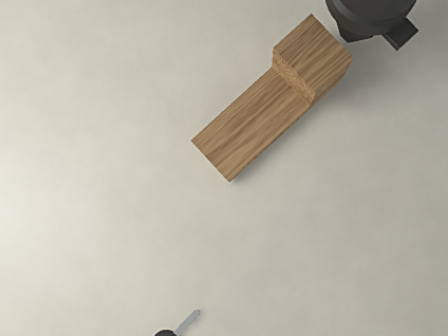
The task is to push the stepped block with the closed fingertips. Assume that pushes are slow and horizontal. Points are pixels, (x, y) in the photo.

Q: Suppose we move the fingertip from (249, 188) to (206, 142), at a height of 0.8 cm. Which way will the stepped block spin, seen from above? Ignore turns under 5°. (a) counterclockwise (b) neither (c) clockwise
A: c
